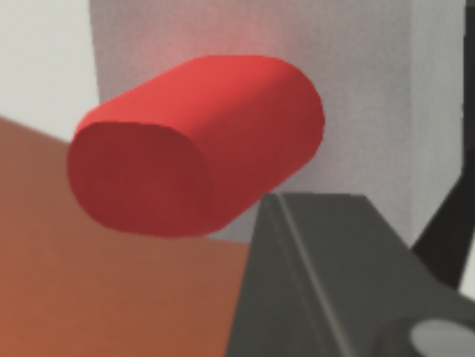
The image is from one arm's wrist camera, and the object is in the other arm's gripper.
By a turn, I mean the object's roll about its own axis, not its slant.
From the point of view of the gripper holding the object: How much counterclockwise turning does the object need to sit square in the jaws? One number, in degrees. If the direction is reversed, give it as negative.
8

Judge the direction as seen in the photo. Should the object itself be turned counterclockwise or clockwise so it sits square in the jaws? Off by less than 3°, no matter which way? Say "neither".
Clockwise
